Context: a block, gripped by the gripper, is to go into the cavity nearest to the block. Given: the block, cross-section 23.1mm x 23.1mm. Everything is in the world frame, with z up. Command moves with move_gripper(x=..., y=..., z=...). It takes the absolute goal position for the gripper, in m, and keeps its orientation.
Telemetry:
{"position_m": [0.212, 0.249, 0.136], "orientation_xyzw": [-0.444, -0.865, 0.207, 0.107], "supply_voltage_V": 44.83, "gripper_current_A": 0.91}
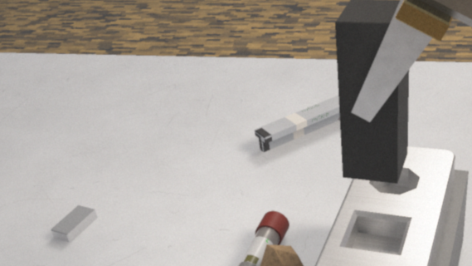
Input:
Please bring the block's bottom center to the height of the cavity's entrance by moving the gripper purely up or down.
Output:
move_gripper(x=0.212, y=0.249, z=0.100)
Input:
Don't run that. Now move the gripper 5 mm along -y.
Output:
move_gripper(x=0.212, y=0.244, z=0.136)
